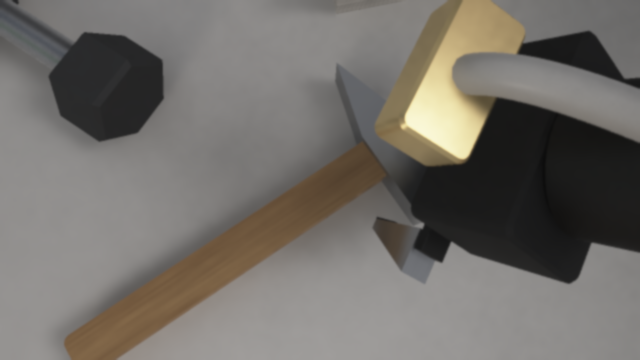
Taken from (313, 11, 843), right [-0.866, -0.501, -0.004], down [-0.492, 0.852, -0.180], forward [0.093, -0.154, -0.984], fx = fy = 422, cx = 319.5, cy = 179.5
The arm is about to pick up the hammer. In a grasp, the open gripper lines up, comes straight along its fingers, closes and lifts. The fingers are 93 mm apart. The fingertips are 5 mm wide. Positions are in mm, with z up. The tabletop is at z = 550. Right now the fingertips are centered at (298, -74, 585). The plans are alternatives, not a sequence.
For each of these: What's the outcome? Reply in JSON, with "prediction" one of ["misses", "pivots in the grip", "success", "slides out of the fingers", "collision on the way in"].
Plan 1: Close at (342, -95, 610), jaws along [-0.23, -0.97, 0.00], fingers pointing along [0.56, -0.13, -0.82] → {"prediction": "misses"}
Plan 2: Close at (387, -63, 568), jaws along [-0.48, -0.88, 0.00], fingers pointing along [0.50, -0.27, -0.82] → {"prediction": "collision on the way in"}
